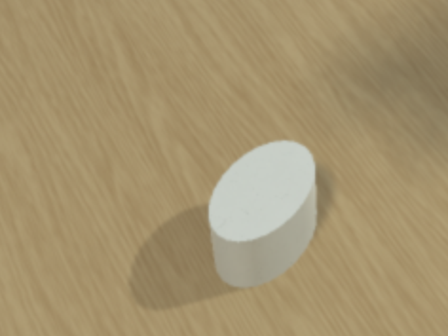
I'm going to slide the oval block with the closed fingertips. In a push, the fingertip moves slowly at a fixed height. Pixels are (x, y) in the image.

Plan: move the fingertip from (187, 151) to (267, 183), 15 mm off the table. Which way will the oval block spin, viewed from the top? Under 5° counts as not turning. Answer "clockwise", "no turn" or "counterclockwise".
clockwise
